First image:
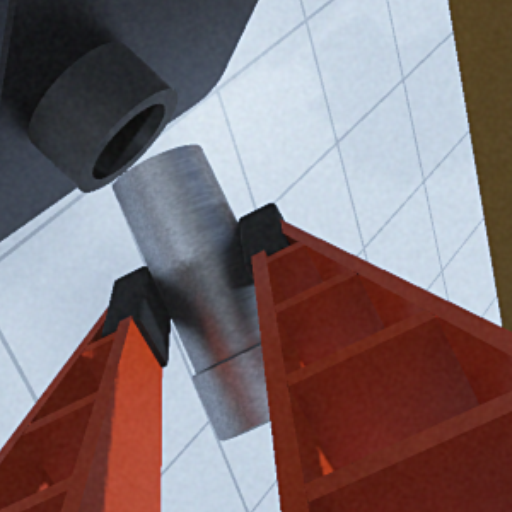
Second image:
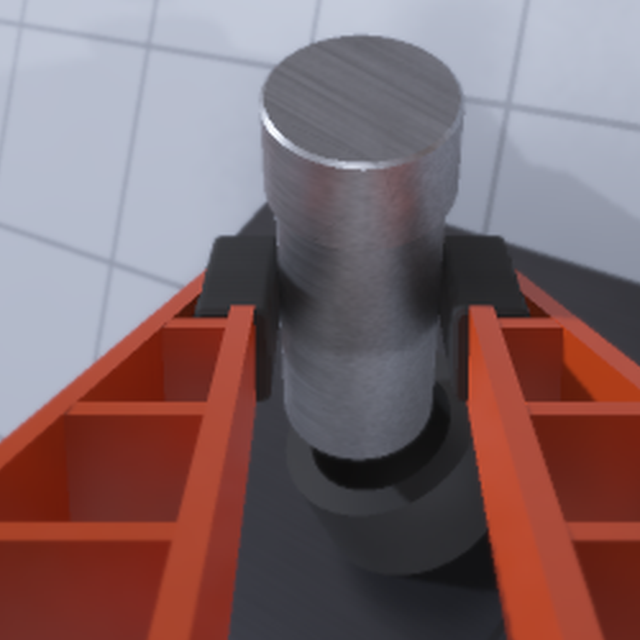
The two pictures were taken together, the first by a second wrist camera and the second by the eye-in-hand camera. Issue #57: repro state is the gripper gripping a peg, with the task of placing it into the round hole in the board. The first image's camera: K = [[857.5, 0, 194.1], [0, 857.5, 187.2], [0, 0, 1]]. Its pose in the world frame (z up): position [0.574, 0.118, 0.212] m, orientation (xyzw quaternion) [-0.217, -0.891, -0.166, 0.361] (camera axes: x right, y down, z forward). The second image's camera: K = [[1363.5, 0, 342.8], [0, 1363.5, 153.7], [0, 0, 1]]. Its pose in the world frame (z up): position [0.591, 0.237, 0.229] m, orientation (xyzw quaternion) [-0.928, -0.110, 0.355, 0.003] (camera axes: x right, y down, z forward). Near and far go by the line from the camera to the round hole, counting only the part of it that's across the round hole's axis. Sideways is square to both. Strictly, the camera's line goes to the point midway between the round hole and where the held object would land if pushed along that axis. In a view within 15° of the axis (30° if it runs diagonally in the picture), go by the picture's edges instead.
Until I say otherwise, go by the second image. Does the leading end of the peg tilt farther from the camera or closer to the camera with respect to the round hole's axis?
Farther
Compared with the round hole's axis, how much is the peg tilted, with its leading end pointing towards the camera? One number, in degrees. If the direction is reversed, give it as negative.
-11
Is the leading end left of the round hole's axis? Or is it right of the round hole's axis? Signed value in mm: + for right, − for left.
-0.6
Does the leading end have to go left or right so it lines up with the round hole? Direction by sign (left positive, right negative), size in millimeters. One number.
-0.6
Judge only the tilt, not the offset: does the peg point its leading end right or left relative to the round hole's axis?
Left
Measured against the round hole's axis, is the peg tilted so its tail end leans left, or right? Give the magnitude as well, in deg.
Right, 18 degrees
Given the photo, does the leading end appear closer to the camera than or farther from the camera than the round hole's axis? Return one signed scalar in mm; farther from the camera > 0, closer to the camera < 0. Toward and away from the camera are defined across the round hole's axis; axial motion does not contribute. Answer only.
-1.1
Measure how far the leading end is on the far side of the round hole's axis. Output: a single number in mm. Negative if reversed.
-1.1
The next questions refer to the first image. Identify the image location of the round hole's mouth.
(129, 142)
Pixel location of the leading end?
(157, 168)
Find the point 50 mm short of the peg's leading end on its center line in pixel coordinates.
(264, 397)
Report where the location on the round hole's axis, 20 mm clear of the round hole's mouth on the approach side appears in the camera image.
(198, 207)
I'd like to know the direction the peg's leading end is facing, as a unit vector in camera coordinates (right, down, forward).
[-0.42, -0.88, 0.21]
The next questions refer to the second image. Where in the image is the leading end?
(358, 396)
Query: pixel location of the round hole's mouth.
(380, 426)
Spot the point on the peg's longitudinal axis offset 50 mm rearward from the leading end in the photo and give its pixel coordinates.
(361, 121)
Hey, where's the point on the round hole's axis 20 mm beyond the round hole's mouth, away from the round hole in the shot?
(329, 336)
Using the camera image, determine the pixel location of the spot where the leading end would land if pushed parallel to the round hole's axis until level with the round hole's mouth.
(379, 434)
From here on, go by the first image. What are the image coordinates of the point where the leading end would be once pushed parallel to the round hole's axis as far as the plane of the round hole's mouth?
(128, 140)
